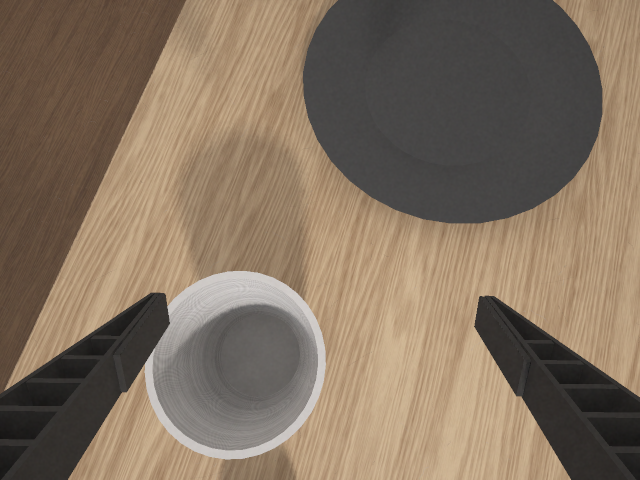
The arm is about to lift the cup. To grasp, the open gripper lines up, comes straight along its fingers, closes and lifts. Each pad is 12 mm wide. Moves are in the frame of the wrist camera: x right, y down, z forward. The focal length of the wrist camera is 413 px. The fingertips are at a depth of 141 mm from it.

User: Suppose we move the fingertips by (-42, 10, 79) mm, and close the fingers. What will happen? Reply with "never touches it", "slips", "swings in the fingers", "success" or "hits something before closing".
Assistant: success

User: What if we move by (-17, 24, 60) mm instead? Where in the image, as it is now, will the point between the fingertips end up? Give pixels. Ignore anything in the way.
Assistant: (285, 339)

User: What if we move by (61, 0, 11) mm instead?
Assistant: (488, 304)

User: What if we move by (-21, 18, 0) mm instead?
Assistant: (260, 363)
